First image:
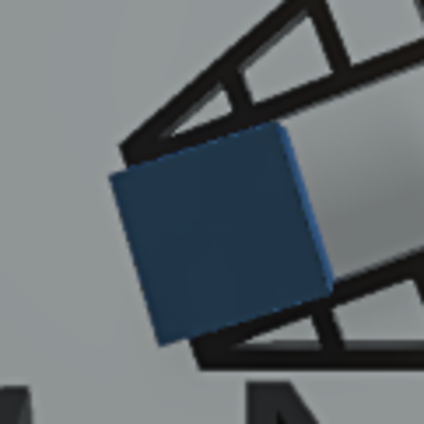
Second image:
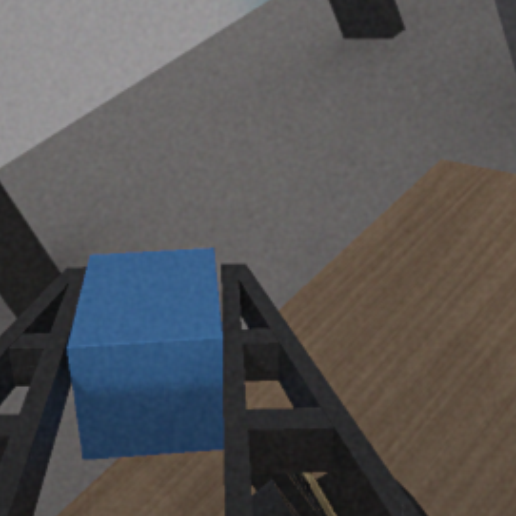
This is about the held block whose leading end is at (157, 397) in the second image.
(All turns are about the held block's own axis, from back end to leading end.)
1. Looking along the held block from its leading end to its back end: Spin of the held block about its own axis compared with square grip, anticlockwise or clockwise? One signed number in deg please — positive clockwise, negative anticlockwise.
3
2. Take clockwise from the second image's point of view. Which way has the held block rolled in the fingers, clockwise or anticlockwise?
Anticlockwise
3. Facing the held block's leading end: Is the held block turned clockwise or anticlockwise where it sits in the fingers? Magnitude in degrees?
Clockwise, 3°
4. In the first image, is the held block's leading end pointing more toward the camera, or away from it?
Toward
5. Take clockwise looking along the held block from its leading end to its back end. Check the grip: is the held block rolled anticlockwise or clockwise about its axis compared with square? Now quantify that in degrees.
Clockwise, 3°
